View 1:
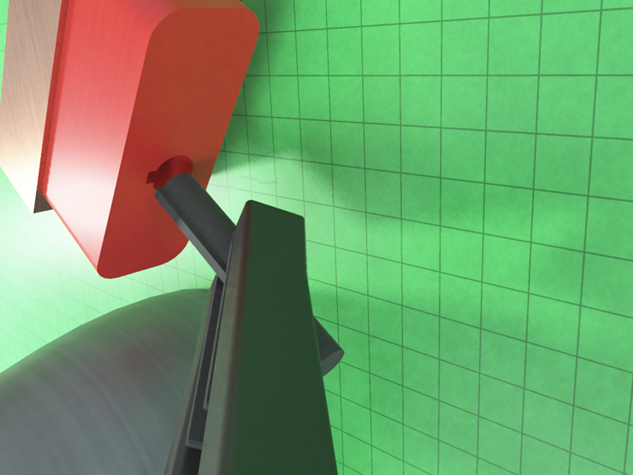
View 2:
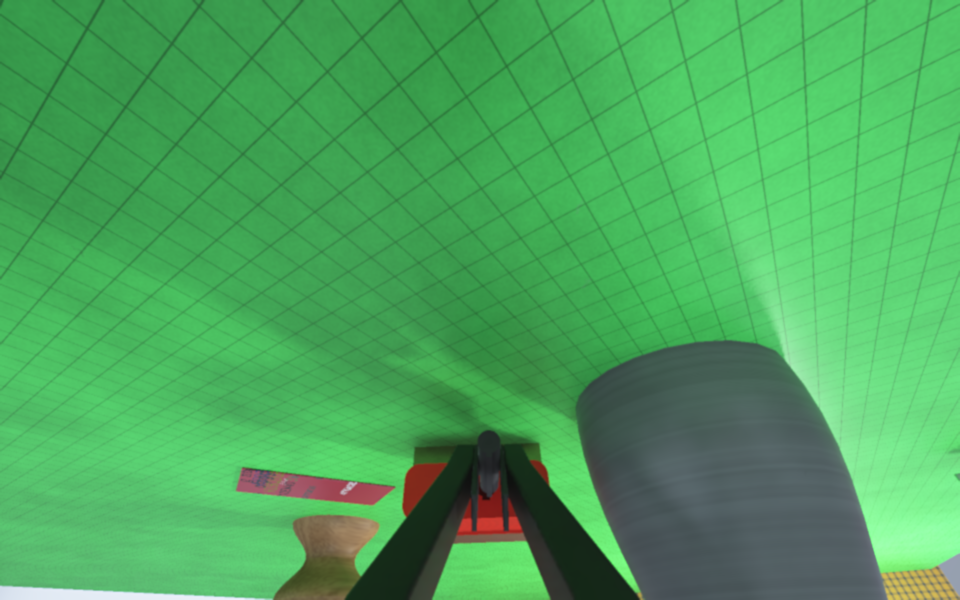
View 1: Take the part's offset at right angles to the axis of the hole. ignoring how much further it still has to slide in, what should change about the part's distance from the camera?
make it closer
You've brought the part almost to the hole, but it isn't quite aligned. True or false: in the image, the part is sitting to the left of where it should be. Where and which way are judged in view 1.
True
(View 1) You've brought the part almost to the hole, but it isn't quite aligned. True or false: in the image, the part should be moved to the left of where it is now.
False
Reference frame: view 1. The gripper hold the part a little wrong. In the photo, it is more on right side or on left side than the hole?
Left side
